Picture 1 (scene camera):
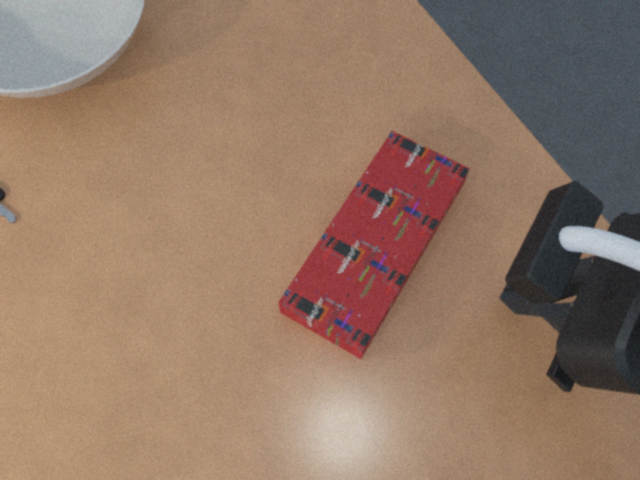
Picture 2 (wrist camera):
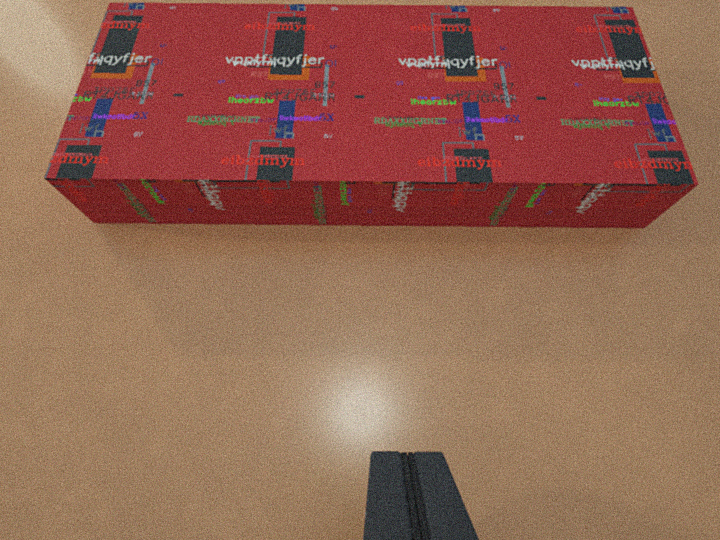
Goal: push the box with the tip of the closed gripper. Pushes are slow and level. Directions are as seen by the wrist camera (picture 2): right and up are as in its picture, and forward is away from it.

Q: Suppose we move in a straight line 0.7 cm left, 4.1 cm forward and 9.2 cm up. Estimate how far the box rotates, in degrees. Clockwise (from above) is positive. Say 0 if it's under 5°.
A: 0

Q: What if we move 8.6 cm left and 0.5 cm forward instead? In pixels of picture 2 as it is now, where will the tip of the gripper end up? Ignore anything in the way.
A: [17, 482]

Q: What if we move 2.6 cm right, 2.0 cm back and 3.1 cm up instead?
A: [574, 368]
